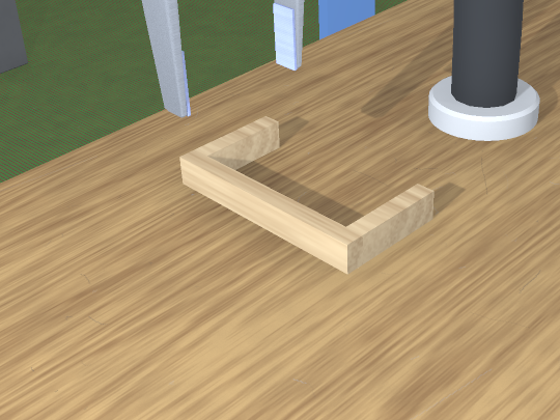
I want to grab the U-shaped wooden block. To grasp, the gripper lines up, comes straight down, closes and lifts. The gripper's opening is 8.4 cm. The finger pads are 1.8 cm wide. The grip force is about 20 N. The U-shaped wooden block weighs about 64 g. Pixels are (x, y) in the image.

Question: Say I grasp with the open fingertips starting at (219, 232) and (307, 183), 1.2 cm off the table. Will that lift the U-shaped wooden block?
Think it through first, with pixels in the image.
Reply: Way in: clear.
The fingers overlap it by 1.2 cm from their tips.
Width at the pads: 1.4 cm
Once gripped, the pads press on it head-on.
Weight: about 64 g
Center of mass: (286, 196), 2.0 cm horizontally from the middle of where it's gripped
The pads can hold that.
Answer: Yes.
